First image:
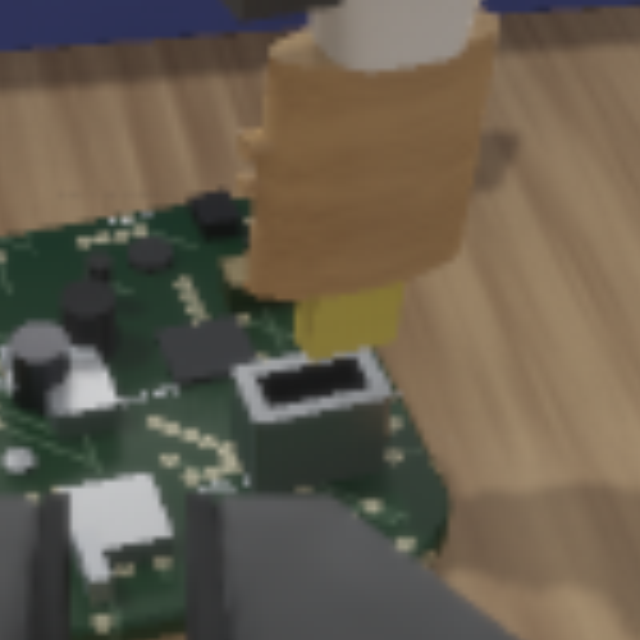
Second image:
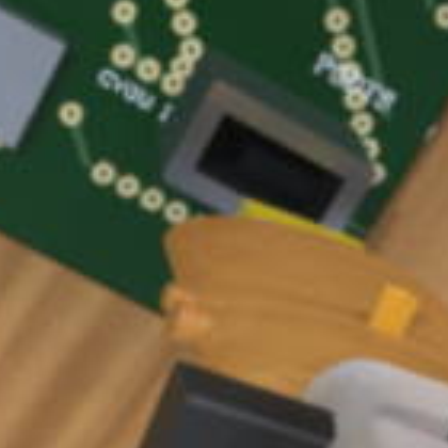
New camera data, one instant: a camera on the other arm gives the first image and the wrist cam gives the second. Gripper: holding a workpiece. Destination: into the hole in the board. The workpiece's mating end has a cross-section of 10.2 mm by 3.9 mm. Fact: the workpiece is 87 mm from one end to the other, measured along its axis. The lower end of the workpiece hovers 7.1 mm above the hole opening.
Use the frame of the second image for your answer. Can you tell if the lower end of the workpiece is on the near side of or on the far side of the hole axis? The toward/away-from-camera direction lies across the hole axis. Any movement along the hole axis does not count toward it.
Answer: Far side
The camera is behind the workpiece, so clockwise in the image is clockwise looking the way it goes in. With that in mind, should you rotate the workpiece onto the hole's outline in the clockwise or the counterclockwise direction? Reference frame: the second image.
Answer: Rotate it in the clockwise direction.
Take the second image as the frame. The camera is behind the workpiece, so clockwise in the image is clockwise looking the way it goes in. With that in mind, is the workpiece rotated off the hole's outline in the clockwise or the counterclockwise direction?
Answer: It's rotated off in the counterclockwise direction.
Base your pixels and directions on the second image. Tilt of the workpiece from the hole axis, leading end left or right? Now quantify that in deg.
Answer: Left, 3°
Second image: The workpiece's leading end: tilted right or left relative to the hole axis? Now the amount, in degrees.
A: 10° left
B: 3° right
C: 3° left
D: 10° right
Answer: C
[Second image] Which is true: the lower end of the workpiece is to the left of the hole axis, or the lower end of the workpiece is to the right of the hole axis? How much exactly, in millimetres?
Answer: 0 mm
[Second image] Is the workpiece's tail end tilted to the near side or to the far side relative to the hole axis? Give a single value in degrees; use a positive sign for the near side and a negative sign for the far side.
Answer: -3
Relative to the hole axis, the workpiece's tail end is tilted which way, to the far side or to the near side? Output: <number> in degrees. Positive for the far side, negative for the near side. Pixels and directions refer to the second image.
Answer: 3
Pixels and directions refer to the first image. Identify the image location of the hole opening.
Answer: [312, 381]
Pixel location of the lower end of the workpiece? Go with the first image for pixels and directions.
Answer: [343, 341]
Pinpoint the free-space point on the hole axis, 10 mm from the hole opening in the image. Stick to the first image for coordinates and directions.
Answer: [315, 311]
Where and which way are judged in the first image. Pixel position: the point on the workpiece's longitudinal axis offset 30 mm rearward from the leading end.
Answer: [378, 104]
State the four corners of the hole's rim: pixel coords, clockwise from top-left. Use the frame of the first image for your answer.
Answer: [253, 376], [354, 355], [371, 387], [268, 408]
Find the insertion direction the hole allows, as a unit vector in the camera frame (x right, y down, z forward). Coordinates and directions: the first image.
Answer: [0.03, 0.79, 0.61]
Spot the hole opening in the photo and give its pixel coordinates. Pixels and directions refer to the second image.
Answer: [270, 174]
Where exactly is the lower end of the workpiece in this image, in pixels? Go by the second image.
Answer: [292, 239]
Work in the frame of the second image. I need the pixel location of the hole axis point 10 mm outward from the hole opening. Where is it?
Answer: [282, 212]
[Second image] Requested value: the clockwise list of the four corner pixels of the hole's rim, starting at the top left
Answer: [224, 111], [346, 179], [313, 235], [192, 169]
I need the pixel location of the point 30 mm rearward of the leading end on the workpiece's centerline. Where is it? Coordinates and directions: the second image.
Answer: [366, 398]
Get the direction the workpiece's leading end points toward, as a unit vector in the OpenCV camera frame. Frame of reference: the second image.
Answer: [-0.15, -0.55, 0.82]
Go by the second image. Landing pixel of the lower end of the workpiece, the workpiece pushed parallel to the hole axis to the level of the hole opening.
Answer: [283, 212]
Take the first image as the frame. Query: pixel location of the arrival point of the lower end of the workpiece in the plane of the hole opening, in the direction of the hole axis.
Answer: [341, 390]
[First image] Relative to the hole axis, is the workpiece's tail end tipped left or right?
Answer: Right
